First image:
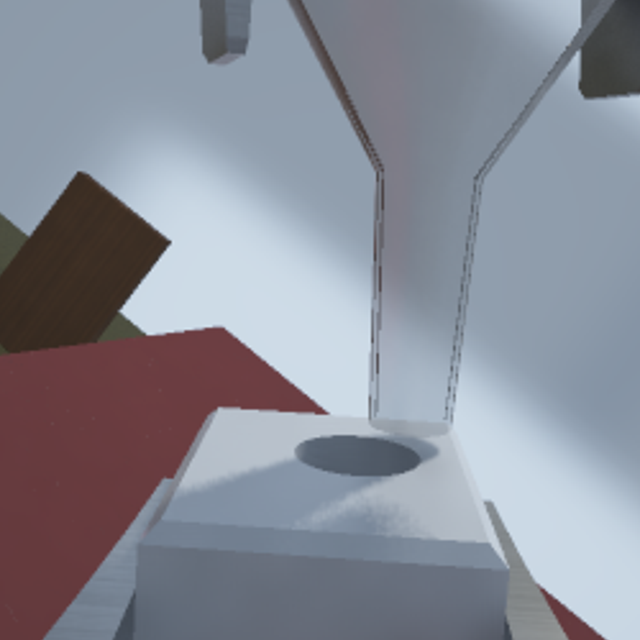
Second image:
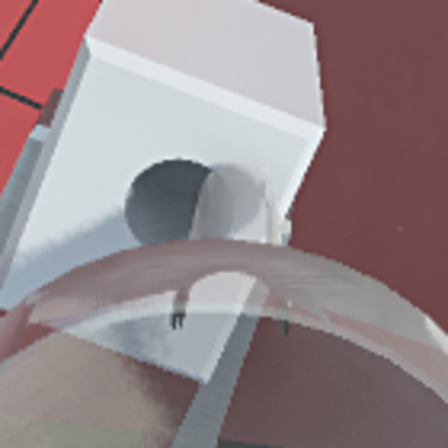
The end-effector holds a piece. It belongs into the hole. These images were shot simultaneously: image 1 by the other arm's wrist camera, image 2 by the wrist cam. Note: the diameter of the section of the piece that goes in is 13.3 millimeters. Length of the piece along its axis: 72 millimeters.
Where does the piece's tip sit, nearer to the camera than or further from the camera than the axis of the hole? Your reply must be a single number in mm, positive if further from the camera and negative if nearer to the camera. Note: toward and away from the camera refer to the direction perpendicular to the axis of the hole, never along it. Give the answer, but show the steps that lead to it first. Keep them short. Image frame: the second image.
The second image: tip at x=238, y=198, hole at x=179, y=209
The first image: tip at x=409, y=424, hole at x=357, y=454
Let g be the gap along the axis, d the offset away from the second image's camera, and s the offset to the right in the second image
s ≈ 8.0 mm
In the second image it looks -3.0 mm out along the axis: 0.43 g + 0.9 d - 0.05 s = -3.0
In the first image it looks 4.3 mm out along the axis: 0.95 g - 0.3 d + 0.09 s = 4.3
Solving: g = 2.5 mm, d = -4.1 mm
Answer: -4.1
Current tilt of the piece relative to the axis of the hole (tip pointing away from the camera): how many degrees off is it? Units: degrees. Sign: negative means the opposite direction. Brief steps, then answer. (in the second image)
Tip at x=238, y=198
50 mm back along its center line: x=224, y=416
If it were straight, that would be at x=224, y=416
The difference has a component of 0.0 px nearer to the camera
At about 8.84 px/mm, that's 0.0 / 8.84 = 0.0 mm
Its rear end leans asin(0.0 / 50) = 0° that way
Answer: 0
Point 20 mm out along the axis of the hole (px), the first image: x=368, y=293
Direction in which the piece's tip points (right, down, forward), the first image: [-0.07, 0.99, 0.13]
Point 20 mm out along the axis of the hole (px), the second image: x=167, y=279
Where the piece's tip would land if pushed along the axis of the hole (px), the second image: x=239, y=190
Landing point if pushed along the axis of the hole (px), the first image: x=408, y=443
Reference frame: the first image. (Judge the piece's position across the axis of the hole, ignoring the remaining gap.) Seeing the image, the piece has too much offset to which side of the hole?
The right
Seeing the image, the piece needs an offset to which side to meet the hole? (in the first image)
The left
